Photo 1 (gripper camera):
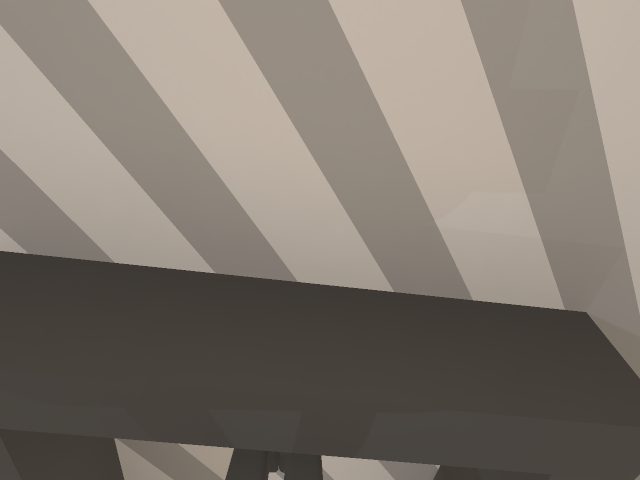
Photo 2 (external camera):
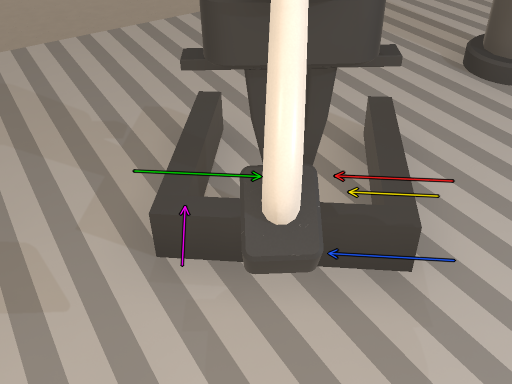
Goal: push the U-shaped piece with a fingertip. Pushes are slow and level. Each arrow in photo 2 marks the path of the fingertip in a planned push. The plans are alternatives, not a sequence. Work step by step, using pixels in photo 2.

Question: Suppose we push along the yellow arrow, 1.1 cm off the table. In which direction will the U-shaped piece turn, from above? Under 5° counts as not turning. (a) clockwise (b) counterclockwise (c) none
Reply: Center of mass: (287, 182)
Path: (438, 196) to (349, 192)
Looking along the push, its line passes 0.2 cm right of the center of mass.
That leaves almost no lever to turn it.
Answer: c

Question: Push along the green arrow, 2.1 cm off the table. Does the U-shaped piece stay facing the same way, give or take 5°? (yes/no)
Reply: Center of mass: (287, 182)
Path: (134, 171) to (260, 176)
Looking along the push, its line passes 0.1 cm left of the center of mass.
That leaves almost no lever to turn it.
Answer: yes

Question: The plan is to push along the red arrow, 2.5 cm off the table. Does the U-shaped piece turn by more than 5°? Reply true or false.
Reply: Center of mass: (287, 182)
Path: (452, 180) to (335, 175)
The line of the push goes through the center of mass.
That leaves almost no lever to turn it.
Answer: false
